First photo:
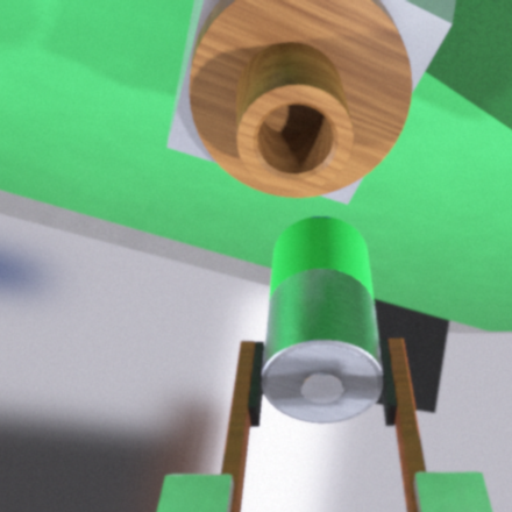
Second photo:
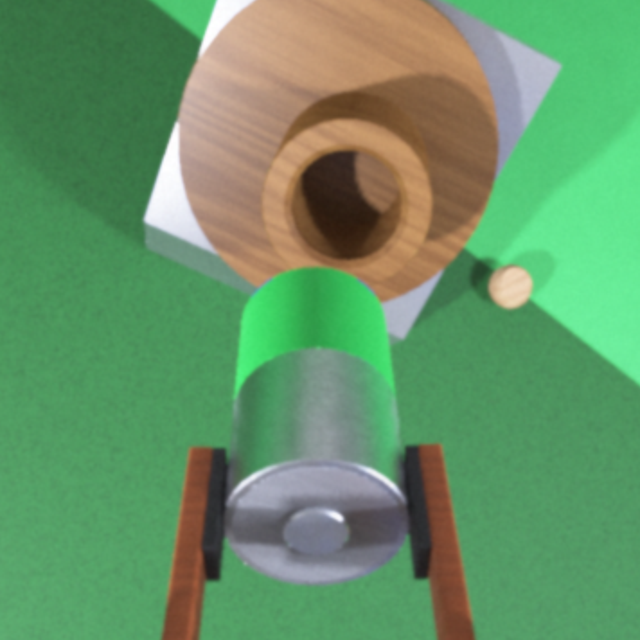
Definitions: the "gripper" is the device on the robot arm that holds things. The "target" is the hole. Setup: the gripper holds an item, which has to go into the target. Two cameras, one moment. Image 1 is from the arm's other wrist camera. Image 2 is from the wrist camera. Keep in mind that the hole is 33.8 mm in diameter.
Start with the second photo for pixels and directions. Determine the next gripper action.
Swing the item's rear end 7 degrees left and 8 degrees to the near side, pivoting on its tip. Move the item 2.7 mm right and 3.9 mm to the near side. Then push it straight in.
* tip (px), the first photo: (320, 257)
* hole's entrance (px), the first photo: (295, 143)
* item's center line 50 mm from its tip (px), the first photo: (321, 357)
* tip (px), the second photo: (313, 329)
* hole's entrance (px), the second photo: (346, 209)
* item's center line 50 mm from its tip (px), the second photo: (315, 484)
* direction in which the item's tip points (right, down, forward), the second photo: [0.00, -0.69, 0.72]
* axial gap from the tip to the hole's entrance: 77.2 mm
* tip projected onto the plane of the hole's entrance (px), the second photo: (334, 219)
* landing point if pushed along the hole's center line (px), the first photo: (303, 136)

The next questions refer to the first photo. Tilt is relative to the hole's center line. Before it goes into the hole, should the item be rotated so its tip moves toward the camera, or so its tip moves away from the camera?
It should be rotated so its tip moves toward the camera.
